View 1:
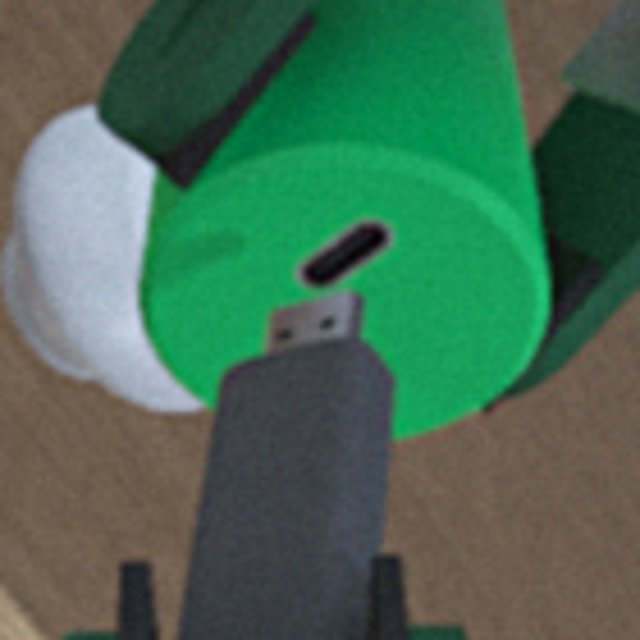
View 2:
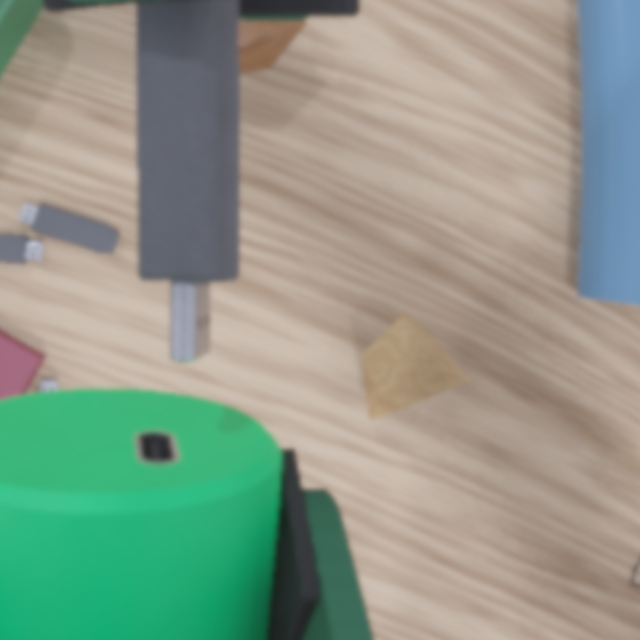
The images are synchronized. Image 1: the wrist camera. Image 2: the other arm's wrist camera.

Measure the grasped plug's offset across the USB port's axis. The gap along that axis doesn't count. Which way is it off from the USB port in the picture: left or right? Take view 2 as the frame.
Right

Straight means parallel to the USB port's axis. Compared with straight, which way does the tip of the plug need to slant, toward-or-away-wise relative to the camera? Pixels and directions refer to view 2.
Away from the camera
